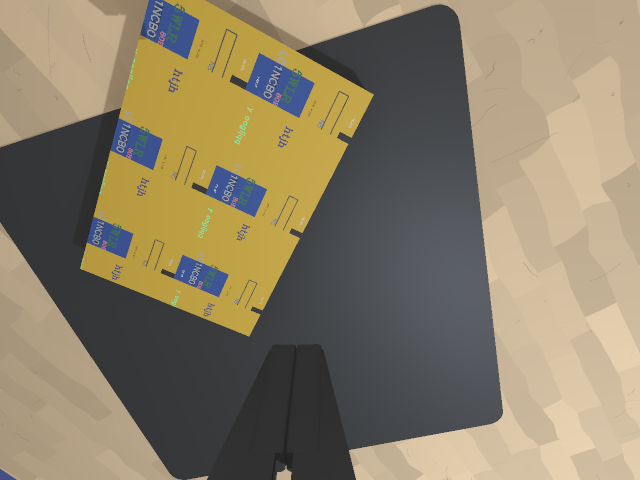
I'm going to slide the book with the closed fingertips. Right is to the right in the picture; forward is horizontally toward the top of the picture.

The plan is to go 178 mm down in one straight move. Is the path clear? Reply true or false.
false
